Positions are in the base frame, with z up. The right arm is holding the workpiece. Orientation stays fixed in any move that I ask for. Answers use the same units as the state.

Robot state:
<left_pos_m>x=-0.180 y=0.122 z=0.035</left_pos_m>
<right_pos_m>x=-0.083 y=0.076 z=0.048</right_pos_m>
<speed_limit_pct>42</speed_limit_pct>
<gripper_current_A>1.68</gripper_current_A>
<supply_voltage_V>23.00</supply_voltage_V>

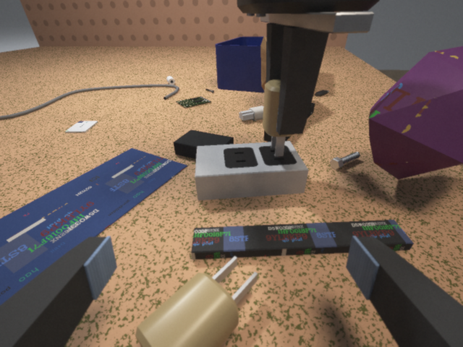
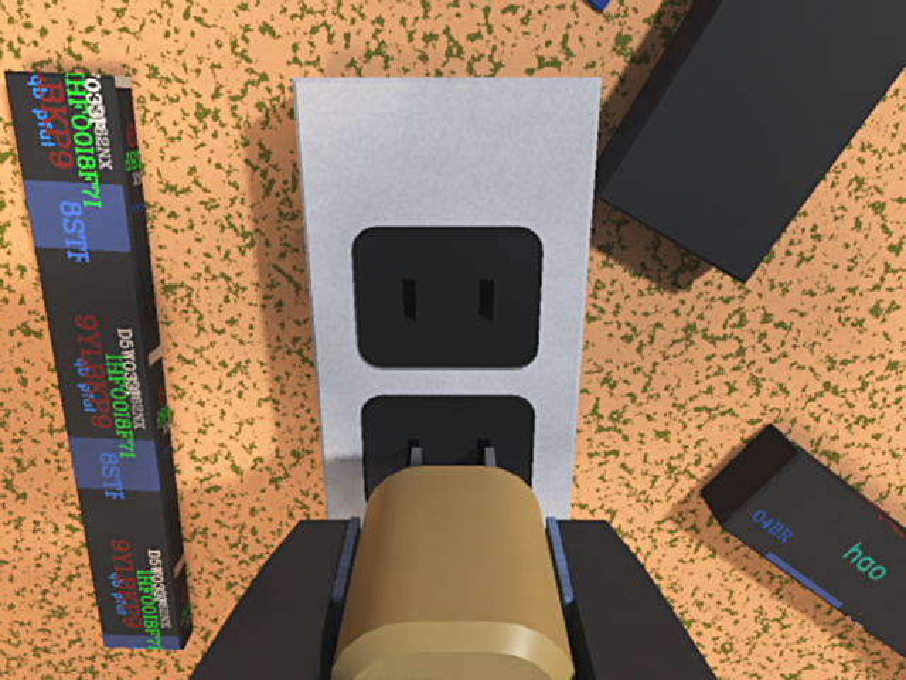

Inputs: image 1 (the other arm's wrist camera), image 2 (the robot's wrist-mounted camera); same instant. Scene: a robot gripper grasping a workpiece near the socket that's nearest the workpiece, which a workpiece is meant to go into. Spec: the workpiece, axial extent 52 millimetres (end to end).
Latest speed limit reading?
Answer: 42%

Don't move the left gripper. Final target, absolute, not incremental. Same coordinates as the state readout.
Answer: x=-0.180 y=0.122 z=0.035

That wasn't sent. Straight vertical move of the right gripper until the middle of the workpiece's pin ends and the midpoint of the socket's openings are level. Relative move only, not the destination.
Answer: x=0.000 y=0.000 z=-0.002
